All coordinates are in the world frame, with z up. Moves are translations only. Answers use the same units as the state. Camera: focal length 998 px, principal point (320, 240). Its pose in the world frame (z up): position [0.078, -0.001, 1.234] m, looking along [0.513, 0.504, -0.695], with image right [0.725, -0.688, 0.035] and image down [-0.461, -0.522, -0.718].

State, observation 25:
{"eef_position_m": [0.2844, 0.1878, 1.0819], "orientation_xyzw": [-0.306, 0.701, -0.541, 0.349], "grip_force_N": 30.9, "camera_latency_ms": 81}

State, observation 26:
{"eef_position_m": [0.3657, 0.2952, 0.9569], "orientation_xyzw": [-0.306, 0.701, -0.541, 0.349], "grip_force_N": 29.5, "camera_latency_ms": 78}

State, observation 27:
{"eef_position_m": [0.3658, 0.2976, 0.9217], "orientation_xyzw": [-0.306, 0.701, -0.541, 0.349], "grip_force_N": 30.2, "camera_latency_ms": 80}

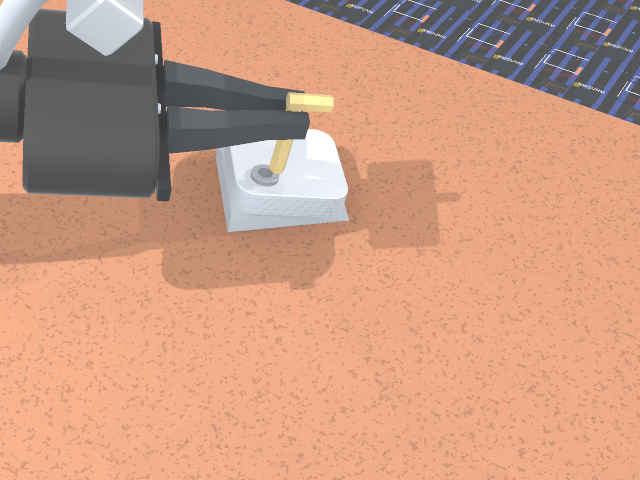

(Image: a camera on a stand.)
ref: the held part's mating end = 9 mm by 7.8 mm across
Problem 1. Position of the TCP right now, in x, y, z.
[0.3658, 0.2976, 0.9217]

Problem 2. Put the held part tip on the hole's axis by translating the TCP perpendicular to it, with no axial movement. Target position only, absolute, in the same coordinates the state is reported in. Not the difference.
[0.3655, 0.3042, 0.9225]
